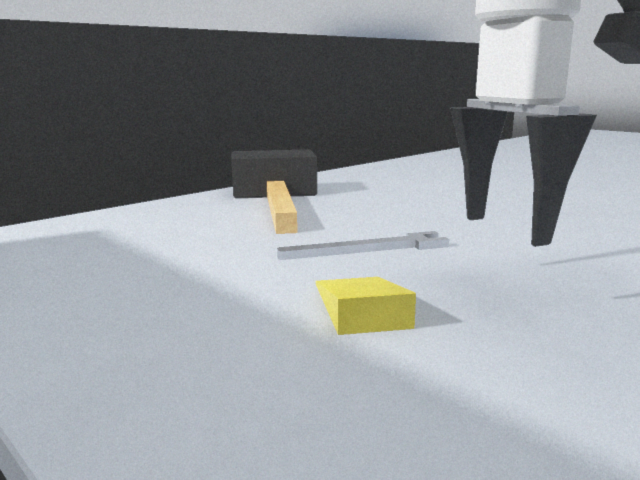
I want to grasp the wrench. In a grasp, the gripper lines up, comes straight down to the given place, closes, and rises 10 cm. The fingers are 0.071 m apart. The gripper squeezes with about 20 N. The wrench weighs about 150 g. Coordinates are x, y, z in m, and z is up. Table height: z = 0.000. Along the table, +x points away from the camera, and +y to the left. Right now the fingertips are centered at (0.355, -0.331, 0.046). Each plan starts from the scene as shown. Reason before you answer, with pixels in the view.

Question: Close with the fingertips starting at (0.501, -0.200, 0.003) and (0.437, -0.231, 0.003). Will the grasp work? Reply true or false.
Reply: Open fingertips: (325, 233) and (360, 253)
Their height above the table: 0.003 m
Way in: clear.
The fingers overlap it by 0.005 m from their tips.
Width at the pads: 0.018 m
Once gripped, the pads press on it head-on.
Weight: about 150 g
Center of mass: (370, 245), 0.019 m horizontally from the middle of where it's gripped
The pads can hold that.
Answer: true

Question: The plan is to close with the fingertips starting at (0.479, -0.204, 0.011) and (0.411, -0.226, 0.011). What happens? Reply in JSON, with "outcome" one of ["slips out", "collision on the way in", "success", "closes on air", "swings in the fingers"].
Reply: Open fingertips: (330, 231) and (357, 253)
Their height above the table: 0.011 m
Way in: clear.
Between the pads: nothing. They close 0.004 m short of it.
Answer: {"outcome": "closes on air"}

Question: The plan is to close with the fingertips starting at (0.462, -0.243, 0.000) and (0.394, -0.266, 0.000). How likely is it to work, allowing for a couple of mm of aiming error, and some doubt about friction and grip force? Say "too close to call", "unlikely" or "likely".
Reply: Open fingertips: (372, 247) and (407, 272)
Their height above the table: 0.000 m
Way in: a finger hits the wrench at (377, 239).
Answer: unlikely

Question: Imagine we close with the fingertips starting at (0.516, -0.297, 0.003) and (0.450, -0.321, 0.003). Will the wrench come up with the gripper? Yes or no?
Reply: Open fingertips: (419, 229) and (458, 249)
Their height above the table: 0.003 m
Way in: clear.
The fingers overlap it by 0.005 m from their tips.
Width at the pads: 0.029 m
Once gripped, the pads press on it head-on.
Weight: about 150 g
Center of mass: (370, 245), 0.070 m horizontally from the middle of where it's gripped
The pads can hold that.
Answer: Yes

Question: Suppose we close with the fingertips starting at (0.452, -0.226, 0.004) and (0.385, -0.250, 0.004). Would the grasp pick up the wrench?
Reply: Open fingertips: (354, 247) and (389, 271)
Their height above the table: 0.004 m
Way in: a finger hits the wrench at (359, 243).
Answer: No

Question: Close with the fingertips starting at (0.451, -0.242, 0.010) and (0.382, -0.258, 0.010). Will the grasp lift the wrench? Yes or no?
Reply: Open fingertips: (371, 240) and (400, 265)
Their height above the table: 0.010 m
Way in: clear.
Between the pads: nothing. They close 0.002 m short of it.
Answer: No

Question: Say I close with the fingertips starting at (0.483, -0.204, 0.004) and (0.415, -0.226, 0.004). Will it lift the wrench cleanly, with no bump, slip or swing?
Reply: Open fingertips: (330, 238) and (357, 260)
Their height above the table: 0.004 m
Way in: clear.
The fingers overlap it by 0.004 m from their tips.
Width at the pads: 0.013 m
Once gripped, the pads press on it head-on.
Weight: about 150 g
Center of mass: (370, 245), 0.027 m horizontally from the middle of where it's gripped
The pads can hold that.
Answer: Yes
